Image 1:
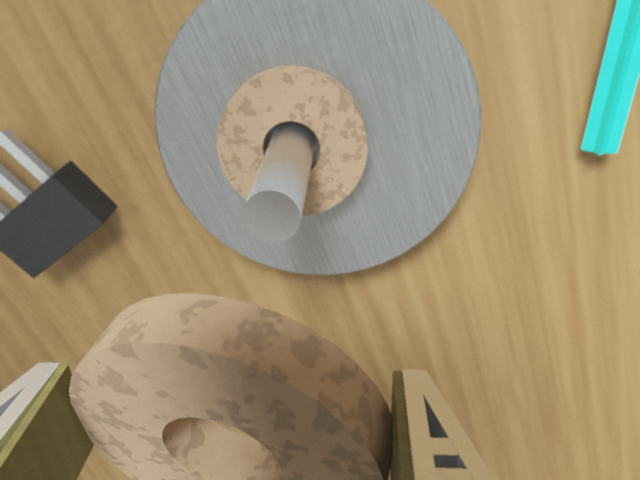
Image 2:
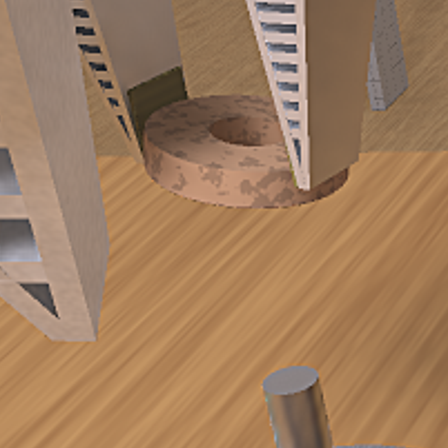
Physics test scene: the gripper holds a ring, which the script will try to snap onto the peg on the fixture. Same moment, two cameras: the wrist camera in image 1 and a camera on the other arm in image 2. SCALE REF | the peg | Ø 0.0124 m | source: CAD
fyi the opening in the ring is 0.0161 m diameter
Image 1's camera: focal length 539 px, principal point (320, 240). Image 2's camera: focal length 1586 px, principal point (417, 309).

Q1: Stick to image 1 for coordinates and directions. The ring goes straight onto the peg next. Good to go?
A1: No. Tilt the ring's tail end 9° right and 11° to the near side, pivoting on its leading end. Move the ring 4 mm left and 3 mm to the near side. Then guide it straight on.
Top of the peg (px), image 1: (271, 217)
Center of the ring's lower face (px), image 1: (244, 404)
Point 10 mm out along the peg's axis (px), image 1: (264, 240)
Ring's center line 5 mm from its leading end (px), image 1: (229, 436)
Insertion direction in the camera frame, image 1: [0.06, -0.50, 0.86]
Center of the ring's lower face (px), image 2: (247, 167)
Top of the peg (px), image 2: (290, 380)
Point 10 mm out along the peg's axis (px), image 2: (281, 339)
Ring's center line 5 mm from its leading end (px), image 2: (248, 144)
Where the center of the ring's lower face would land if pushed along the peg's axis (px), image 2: (292, 369)
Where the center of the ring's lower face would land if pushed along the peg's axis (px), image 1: (284, 232)
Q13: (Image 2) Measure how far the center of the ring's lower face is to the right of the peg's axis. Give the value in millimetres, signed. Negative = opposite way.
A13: 1
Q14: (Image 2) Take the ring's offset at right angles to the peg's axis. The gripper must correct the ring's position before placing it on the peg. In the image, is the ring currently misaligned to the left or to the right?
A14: To the right
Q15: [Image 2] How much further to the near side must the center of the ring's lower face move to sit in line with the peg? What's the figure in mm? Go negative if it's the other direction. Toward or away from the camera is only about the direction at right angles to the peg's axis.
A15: 4
